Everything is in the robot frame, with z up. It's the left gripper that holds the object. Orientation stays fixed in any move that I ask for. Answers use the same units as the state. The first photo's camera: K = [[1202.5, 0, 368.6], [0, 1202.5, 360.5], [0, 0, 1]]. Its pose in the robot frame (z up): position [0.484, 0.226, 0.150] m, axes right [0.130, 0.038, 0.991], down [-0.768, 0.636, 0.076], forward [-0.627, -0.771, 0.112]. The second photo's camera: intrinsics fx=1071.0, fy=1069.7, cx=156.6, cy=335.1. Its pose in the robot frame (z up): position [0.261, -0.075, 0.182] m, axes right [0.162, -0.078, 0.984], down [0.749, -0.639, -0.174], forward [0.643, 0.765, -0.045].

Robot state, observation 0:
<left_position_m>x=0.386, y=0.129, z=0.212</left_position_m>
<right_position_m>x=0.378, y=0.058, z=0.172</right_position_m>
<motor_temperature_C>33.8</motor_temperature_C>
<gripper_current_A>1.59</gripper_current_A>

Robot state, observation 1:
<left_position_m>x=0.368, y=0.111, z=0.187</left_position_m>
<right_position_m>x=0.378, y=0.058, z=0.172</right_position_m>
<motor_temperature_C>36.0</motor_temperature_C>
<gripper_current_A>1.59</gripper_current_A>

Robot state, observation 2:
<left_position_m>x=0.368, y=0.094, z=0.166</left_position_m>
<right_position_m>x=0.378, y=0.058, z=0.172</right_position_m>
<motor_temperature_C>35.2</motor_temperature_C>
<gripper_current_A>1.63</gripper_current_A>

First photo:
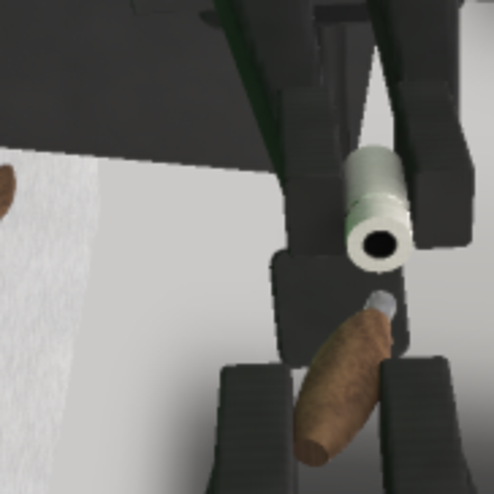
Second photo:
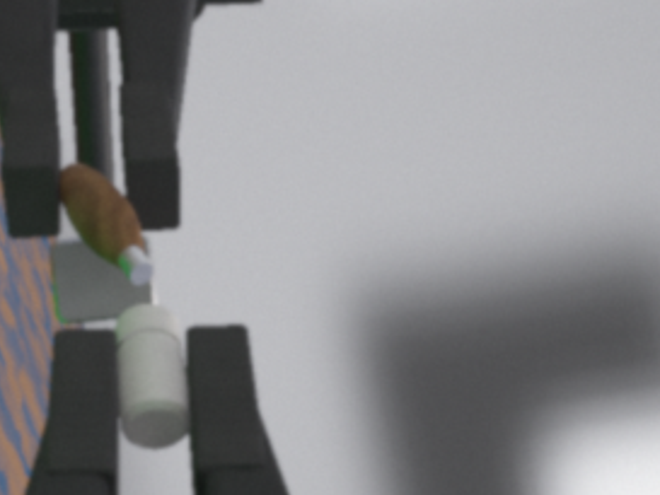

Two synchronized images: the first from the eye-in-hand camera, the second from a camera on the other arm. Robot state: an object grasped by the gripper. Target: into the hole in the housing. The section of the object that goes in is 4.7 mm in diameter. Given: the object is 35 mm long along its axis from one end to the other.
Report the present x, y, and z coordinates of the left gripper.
x=0.368, y=0.094, z=0.166
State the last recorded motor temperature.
35.2 C
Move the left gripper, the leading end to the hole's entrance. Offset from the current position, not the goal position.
x=0.004, y=-0.010, z=-0.001
